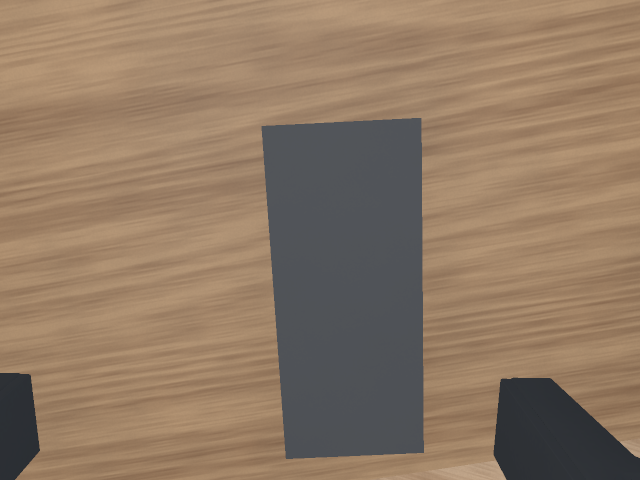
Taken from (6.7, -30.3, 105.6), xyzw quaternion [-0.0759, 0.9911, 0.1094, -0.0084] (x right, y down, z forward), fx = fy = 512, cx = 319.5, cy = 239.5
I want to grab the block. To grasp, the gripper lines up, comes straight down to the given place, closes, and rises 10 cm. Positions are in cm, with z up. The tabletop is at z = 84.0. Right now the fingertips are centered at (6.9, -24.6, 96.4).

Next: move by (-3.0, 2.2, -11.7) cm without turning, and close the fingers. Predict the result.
It's held firmly, and lifts cleanly.

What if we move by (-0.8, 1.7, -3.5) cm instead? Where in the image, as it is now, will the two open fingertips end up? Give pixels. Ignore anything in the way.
(133, 400) and (466, 403)

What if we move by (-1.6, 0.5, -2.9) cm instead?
(161, 377) and (516, 380)

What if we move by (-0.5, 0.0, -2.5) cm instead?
(113, 359) and (483, 363)
